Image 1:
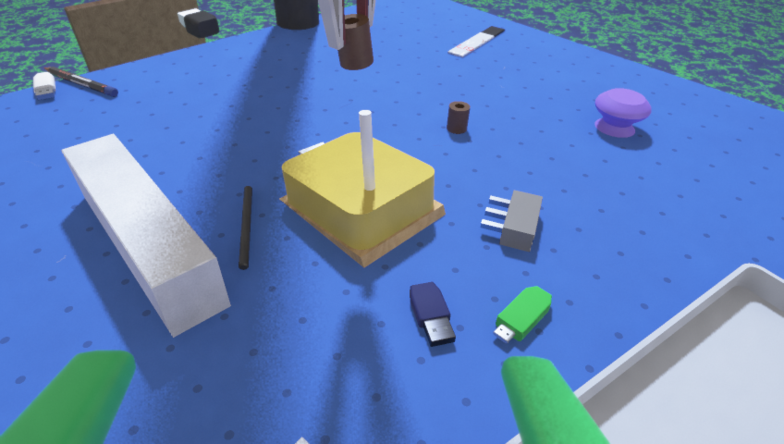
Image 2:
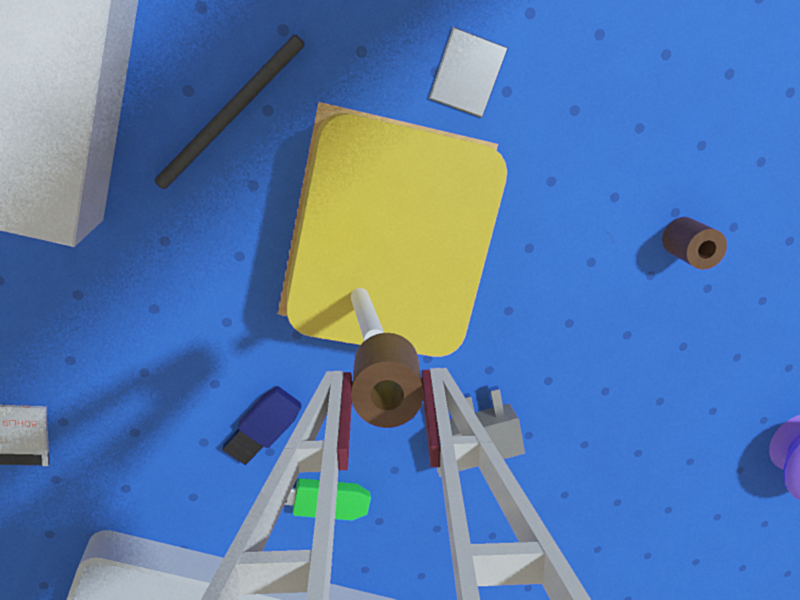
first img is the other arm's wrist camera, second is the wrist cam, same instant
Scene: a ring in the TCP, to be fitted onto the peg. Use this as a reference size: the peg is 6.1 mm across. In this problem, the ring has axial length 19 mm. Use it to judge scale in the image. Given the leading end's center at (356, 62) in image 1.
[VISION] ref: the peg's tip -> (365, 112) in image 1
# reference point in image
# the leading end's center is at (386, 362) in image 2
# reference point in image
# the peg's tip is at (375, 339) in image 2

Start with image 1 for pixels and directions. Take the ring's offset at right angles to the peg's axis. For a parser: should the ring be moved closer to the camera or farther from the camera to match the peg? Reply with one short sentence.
It should be moved closer to the camera.
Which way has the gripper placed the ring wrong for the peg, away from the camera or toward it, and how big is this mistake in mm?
Away from the camera, 1.6 mm.
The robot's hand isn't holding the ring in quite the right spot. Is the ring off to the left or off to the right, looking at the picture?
It's off to the left.
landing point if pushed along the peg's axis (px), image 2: (374, 330)
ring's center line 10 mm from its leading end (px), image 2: (386, 378)
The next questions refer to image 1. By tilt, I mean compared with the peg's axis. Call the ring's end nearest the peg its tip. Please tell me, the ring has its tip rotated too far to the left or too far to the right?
Too far to the right.
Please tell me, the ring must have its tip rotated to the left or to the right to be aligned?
To the left.
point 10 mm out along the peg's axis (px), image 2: (379, 352)
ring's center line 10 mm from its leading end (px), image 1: (353, 41)
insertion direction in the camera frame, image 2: [-0.15, -0.28, 0.95]
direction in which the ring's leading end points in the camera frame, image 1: [0.09, 0.72, 0.69]
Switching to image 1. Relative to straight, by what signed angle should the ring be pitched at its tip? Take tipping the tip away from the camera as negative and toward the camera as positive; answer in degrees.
+6°
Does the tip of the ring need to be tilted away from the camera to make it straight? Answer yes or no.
no
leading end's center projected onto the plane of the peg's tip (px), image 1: (360, 111)
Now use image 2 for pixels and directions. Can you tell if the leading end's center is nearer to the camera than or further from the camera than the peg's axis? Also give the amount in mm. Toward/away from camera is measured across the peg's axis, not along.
2.6 mm nearer
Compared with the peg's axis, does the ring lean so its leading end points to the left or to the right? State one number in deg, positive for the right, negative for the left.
7
